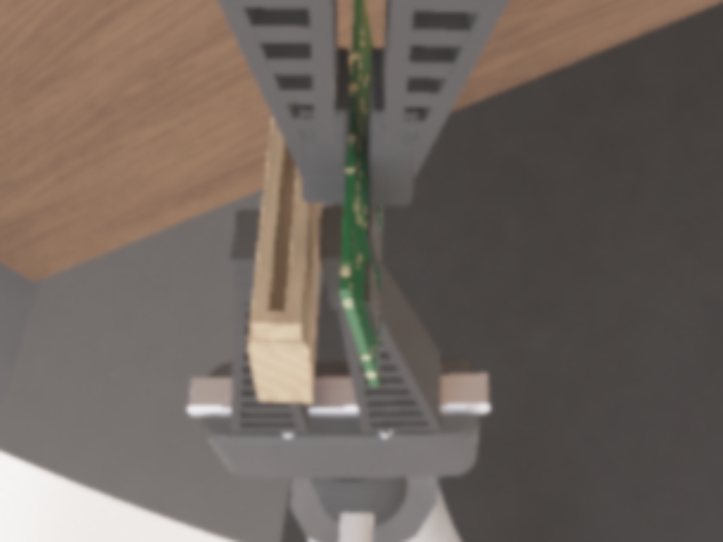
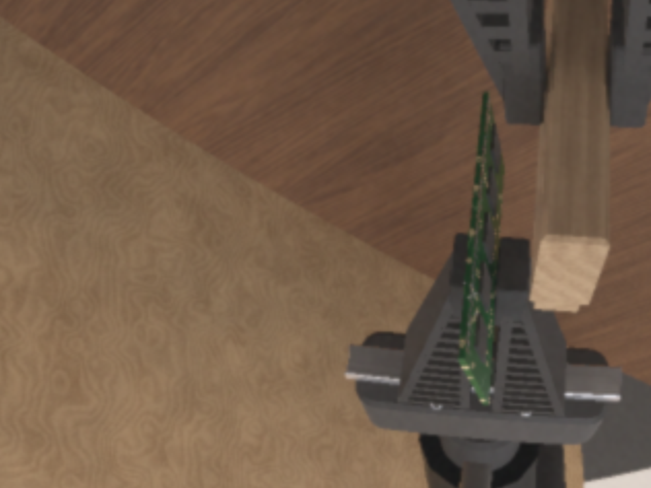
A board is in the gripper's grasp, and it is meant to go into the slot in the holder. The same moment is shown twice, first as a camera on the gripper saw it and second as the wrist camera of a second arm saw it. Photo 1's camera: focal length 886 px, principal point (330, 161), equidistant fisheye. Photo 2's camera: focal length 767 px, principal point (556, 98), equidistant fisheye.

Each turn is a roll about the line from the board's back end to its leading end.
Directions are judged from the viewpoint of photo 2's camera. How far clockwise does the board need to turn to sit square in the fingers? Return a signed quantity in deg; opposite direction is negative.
+1
